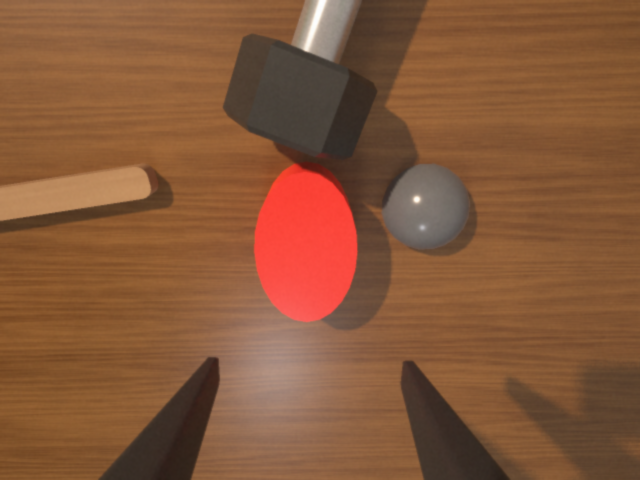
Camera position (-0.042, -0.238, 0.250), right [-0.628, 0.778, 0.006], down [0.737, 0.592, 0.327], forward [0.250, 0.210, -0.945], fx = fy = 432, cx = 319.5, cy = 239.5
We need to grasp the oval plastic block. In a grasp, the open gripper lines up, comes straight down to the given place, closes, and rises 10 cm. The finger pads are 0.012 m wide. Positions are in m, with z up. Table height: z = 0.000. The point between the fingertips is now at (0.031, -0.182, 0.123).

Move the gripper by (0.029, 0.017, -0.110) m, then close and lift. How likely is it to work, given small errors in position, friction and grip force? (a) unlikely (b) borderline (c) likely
a
